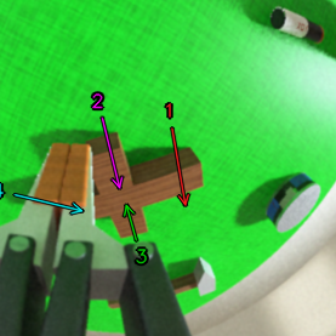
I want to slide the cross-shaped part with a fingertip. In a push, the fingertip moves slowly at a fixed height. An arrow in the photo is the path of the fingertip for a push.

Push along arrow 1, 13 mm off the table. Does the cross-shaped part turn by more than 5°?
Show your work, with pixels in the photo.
The push goes from (172, 128) to (185, 204).
In the photo, it goes mostly down.
The center of mass is at (119, 191).
The push's line passes right of the center of mass.
Pushing down, right of the center of mass, turns it clockwise.
Answer: Yes
